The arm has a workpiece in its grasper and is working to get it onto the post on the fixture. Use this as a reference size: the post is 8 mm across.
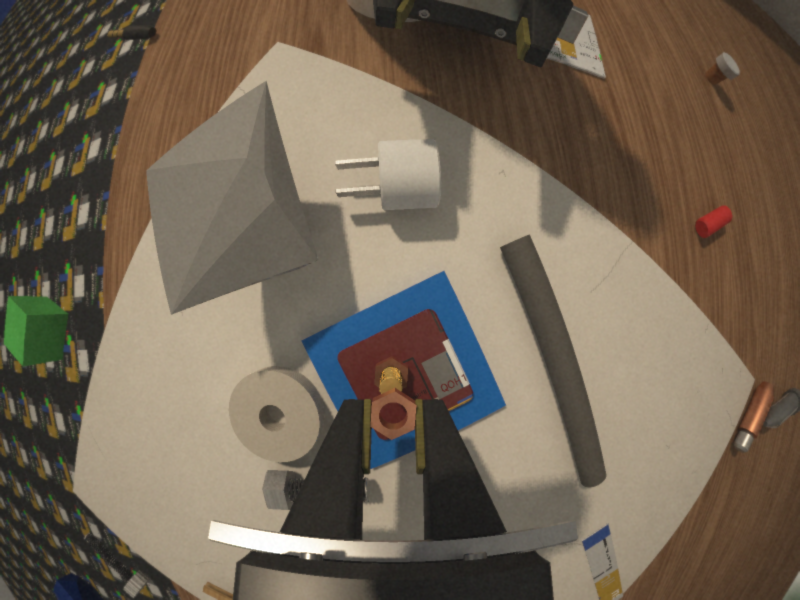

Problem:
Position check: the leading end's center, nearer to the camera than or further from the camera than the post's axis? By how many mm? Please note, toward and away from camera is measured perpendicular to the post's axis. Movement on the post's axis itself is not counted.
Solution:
4.3 mm further
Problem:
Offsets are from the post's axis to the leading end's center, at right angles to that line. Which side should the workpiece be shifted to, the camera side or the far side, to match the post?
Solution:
The camera side, 4.3 mm.
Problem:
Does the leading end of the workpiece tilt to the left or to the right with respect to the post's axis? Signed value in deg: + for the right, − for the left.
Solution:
0
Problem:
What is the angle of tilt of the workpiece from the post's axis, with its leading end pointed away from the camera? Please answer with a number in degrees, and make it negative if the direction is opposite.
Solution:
4
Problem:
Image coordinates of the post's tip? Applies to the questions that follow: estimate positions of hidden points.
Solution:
[390, 388]
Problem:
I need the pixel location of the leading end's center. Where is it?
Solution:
[393, 410]
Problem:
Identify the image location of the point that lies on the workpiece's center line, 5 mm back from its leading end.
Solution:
[393, 414]
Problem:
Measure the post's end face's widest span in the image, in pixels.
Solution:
23
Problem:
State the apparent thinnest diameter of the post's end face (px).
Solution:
22
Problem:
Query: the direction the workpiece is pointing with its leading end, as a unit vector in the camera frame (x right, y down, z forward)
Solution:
[0.00, 0.07, 1.00]
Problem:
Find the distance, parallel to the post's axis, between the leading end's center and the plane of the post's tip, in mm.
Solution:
Hard to tell when looking along the axis: roughly 7 to 20 mm. A look from the side would help.
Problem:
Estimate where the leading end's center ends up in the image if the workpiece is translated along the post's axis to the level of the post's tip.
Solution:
[393, 400]
